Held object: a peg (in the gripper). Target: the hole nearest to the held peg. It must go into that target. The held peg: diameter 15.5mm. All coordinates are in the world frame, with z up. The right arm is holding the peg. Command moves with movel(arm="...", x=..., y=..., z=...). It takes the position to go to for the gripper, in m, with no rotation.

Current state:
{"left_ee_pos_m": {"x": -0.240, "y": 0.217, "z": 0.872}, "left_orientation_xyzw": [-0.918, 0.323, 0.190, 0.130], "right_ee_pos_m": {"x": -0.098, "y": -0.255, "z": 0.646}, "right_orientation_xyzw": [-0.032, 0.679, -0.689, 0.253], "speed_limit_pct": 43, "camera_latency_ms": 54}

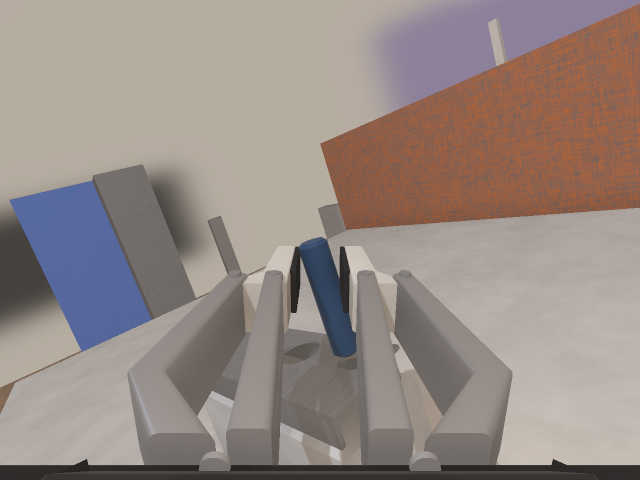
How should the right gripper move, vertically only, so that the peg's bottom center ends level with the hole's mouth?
movel(arm="right", x=-0.098, y=-0.255, z=0.637)
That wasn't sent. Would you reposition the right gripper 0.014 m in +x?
movel(arm="right", x=-0.084, y=-0.255, z=0.646)
